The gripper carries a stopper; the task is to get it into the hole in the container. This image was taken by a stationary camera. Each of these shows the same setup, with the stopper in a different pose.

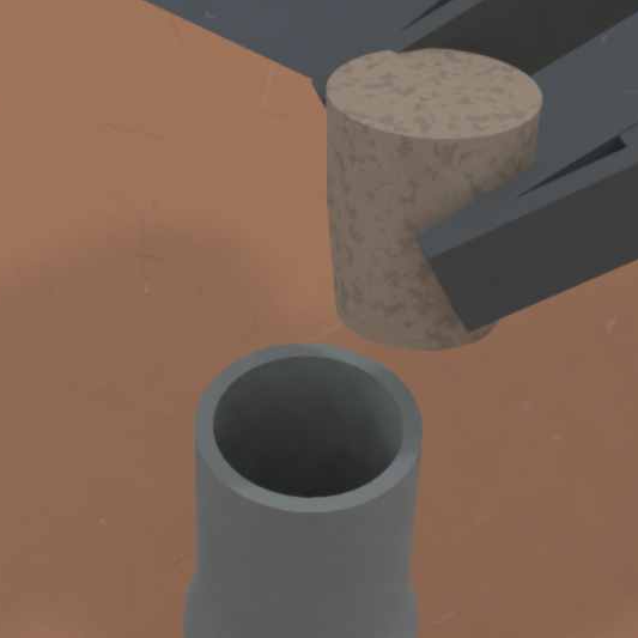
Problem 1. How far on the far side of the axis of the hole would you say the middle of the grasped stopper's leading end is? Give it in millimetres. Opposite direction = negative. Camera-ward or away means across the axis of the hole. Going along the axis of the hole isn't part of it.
+3.5
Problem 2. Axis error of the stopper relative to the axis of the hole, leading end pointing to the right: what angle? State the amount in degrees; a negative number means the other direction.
0
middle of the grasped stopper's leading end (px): [417, 308]
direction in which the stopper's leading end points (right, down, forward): [-0.01, 0.86, 0.52]

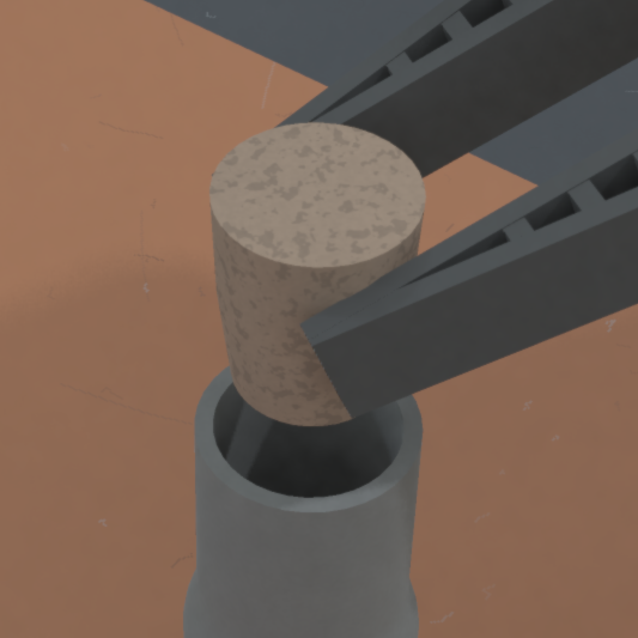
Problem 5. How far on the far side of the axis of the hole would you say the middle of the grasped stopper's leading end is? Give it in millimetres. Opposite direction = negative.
0.0
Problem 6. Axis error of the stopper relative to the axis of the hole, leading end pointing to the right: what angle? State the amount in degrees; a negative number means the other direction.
0
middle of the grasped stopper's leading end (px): [310, 366]
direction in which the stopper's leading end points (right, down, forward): [0.02, 0.70, 0.71]

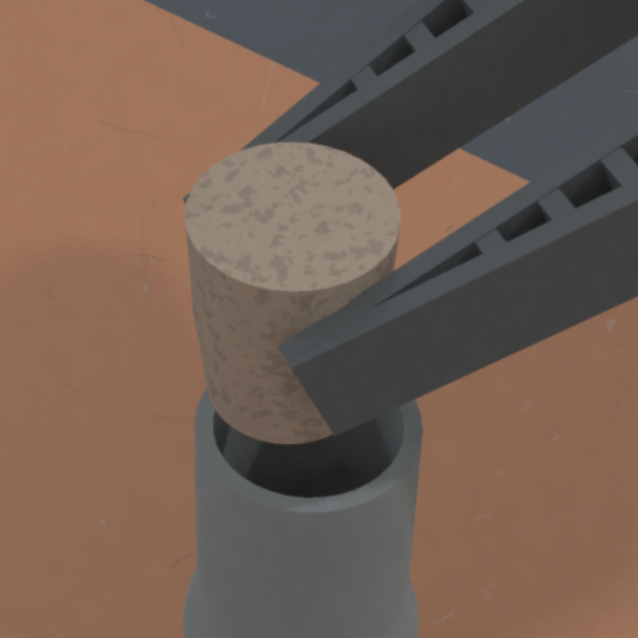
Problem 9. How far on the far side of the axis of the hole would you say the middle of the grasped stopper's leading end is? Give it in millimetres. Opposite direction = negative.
-1.3
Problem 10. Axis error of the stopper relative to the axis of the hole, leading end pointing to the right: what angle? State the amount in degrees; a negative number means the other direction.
0
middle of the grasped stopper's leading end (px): [287, 383]
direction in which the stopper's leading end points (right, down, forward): [0.02, 0.68, 0.73]

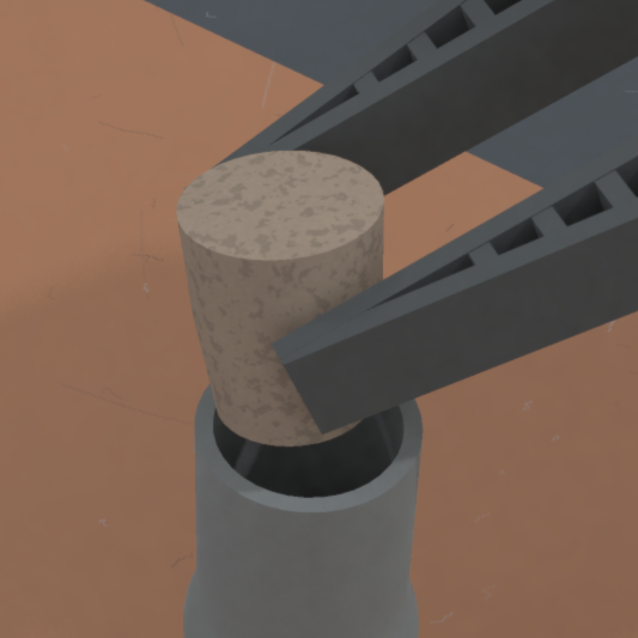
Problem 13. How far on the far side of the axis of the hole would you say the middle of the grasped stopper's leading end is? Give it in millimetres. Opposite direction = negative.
+1.4
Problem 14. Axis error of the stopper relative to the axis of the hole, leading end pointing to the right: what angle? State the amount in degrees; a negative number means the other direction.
+5
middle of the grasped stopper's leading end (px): [293, 398]
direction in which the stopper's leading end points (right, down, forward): [0.09, 0.82, 0.57]

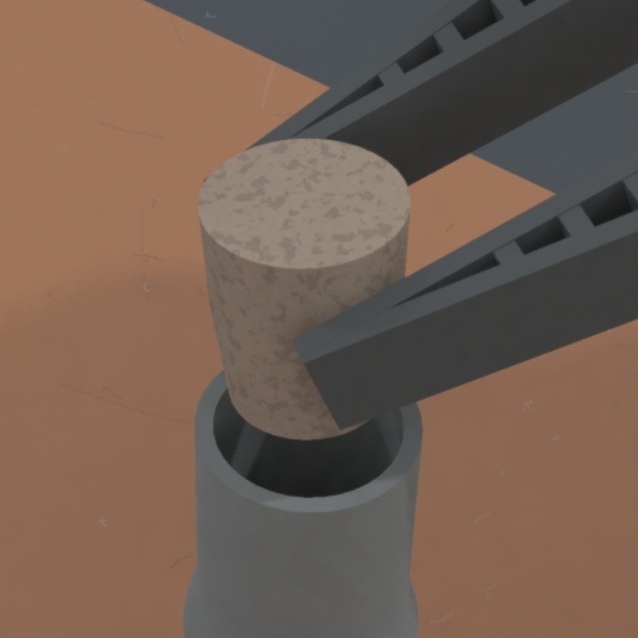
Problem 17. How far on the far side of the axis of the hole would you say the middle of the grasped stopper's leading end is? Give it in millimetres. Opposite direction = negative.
+0.3
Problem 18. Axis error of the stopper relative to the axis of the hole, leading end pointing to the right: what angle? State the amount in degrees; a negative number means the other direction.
+3
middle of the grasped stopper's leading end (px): [307, 384]
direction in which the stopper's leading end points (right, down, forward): [0.06, 0.75, 0.66]

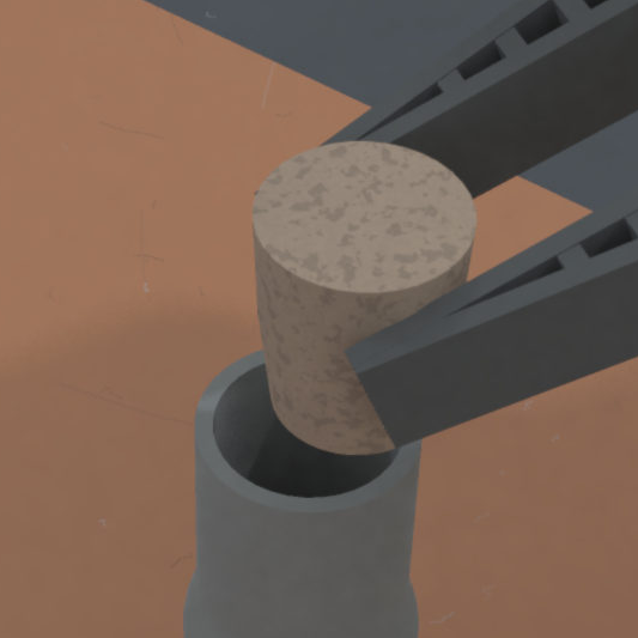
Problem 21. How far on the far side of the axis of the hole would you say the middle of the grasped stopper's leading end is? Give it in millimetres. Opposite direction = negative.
-8.5
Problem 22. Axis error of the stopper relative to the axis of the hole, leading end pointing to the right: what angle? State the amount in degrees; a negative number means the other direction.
0
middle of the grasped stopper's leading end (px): [353, 392]
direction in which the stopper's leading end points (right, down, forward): [0.02, 0.70, 0.71]

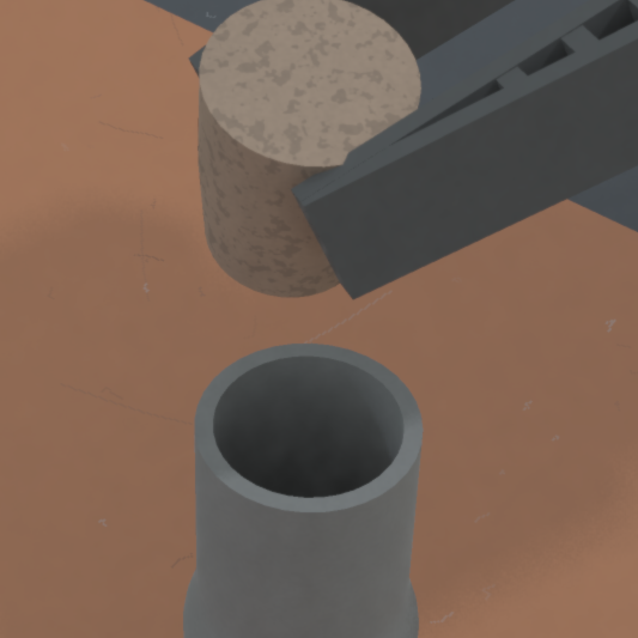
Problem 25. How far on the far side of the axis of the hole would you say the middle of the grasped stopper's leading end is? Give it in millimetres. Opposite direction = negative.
+9.4
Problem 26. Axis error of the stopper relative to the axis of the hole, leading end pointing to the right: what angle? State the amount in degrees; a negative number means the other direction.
-5
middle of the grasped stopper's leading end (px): [285, 230]
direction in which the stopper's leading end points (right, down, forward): [-0.05, 0.54, 0.84]

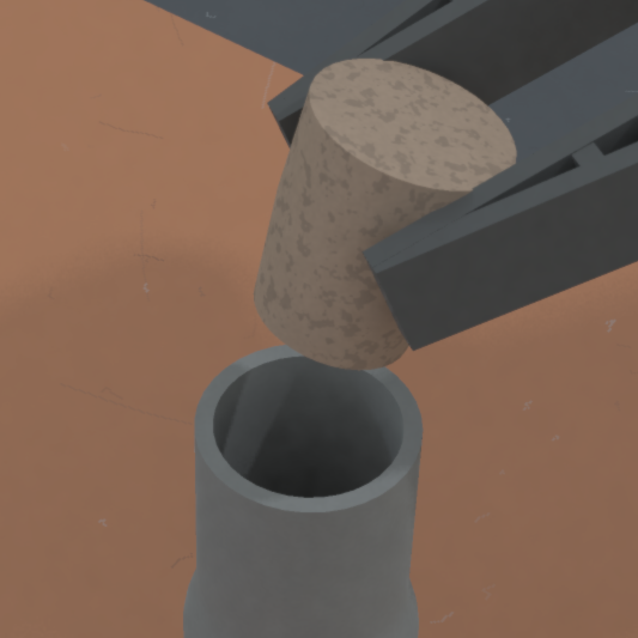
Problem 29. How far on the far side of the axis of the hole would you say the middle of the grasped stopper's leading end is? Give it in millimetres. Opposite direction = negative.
+0.4
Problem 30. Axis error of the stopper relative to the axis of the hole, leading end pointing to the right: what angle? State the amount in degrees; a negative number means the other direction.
-16
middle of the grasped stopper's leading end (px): [331, 314]
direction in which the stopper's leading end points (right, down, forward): [-0.27, 0.74, 0.61]
